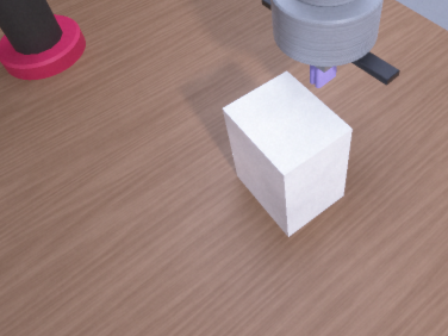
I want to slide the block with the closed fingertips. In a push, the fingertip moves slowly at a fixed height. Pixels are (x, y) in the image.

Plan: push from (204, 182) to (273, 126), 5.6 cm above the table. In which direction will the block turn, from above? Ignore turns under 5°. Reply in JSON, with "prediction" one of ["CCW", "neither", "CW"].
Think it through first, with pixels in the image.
In the image, it goes mostly right.
The center of mass is at (287, 155). Projected to the push's height, it's at (287, 148).
The push's line passes above the center of mass.
Pushing right, above the center of mass, turns it clockwise.
Answer: {"prediction": "CW"}
